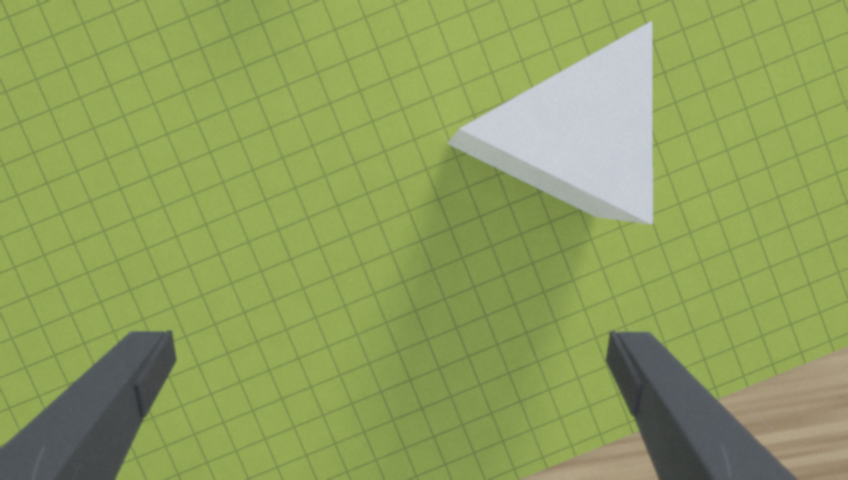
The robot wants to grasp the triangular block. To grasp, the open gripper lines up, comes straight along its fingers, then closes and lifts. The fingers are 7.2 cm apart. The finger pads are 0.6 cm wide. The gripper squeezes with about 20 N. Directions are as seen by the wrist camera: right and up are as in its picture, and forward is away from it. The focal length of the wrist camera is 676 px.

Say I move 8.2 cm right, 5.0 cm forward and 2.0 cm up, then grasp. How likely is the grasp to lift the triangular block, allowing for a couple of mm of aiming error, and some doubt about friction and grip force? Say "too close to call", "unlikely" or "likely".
unlikely
